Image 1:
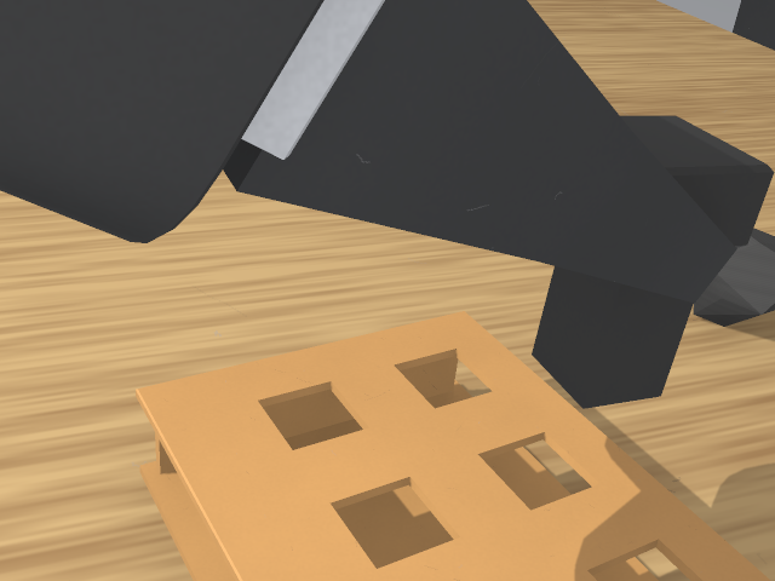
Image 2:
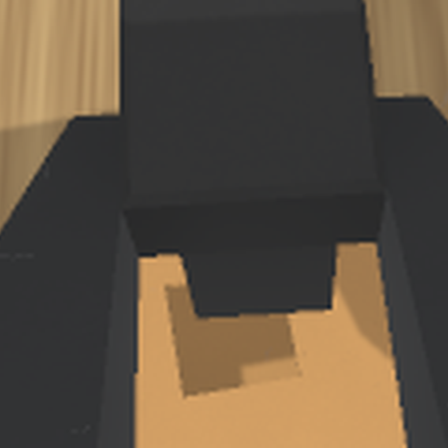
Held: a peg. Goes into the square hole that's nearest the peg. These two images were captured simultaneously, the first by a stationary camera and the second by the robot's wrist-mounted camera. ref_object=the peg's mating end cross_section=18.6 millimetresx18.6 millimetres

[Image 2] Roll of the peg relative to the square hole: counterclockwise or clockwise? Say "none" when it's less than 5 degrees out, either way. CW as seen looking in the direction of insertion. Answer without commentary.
Clockwise

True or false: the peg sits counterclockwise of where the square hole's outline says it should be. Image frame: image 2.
False.

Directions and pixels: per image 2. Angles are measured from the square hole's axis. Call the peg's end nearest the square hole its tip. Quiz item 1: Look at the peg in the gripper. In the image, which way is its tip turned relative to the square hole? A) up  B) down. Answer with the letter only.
B

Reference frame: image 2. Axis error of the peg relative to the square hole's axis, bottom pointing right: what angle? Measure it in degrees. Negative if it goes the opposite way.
+0.6

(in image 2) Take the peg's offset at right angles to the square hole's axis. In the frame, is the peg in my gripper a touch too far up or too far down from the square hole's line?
up

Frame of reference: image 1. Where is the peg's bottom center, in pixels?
(594, 377)

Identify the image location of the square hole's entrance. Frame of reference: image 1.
(538, 468)

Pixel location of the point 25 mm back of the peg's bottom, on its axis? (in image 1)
(627, 267)

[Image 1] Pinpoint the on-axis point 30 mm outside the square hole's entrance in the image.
(564, 355)

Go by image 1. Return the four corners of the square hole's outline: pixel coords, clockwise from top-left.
(477, 454), (544, 431), (600, 483), (530, 510)

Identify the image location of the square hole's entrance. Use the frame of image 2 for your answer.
(231, 330)

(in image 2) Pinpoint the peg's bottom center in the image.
(260, 253)

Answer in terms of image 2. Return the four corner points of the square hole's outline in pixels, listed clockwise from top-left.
(164, 285), (278, 264), (300, 376), (183, 397)

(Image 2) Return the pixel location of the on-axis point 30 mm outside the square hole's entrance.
(222, 278)

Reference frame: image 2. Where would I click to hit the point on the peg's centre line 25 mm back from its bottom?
(254, 180)

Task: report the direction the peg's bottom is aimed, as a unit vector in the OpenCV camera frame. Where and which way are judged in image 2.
[0.03, 0.40, 0.91]

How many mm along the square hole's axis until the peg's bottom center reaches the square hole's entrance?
27 mm

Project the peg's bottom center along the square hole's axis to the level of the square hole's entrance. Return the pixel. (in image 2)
(263, 303)

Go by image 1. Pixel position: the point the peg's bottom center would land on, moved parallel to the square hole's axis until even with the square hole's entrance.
(567, 481)
